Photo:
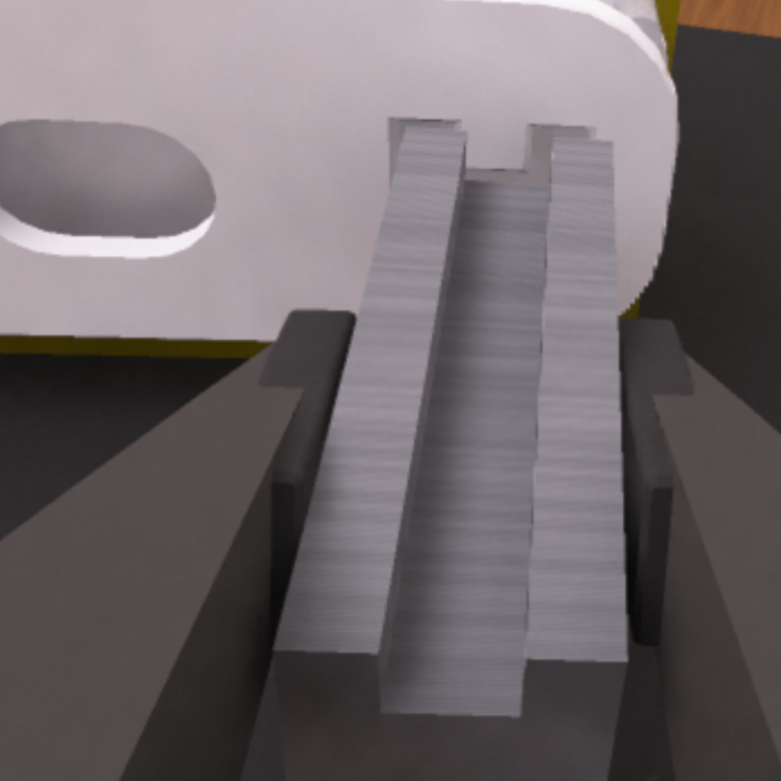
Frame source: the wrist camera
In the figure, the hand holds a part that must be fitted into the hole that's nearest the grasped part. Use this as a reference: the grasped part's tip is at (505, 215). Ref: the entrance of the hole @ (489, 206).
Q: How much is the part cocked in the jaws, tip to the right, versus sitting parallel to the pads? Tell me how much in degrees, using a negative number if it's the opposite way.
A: 3
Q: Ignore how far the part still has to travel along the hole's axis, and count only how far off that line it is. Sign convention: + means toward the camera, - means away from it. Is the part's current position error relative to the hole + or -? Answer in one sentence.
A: The error is +.
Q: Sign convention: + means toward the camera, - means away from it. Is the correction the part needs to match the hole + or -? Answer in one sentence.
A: The correction is -.
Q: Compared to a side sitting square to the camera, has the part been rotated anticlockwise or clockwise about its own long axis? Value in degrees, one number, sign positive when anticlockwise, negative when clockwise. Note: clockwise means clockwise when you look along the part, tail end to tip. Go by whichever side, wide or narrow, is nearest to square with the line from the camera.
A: 2
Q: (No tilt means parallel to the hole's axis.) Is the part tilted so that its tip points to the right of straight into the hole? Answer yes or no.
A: yes
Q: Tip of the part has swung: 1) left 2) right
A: 2
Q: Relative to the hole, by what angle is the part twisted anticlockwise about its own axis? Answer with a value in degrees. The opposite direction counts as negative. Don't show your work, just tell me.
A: 0
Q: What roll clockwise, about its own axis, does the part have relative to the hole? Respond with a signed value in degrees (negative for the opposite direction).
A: 0
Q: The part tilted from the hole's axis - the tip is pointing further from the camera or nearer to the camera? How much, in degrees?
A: 1° nearer
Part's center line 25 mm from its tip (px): (487, 383)
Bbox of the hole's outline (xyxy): [395, 124, 589, 281]
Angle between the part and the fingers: 20°
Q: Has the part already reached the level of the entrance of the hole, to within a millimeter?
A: No
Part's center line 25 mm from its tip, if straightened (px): (500, 379)
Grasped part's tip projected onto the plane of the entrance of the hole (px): (506, 172)
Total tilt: 3°
